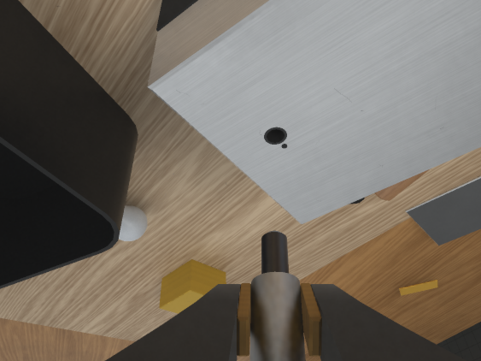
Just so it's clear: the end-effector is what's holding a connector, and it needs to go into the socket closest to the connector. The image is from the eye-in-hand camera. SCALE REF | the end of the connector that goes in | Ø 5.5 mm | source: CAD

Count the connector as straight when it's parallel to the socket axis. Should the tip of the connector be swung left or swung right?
It should be swung left.
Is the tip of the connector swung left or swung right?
It's swung right.
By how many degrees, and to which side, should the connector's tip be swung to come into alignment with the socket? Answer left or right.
4 degrees, left
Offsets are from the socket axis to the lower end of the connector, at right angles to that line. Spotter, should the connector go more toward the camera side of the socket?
No
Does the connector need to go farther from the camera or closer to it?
Farther from the camera, by 20.9 mm.
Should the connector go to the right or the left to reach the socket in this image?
The right
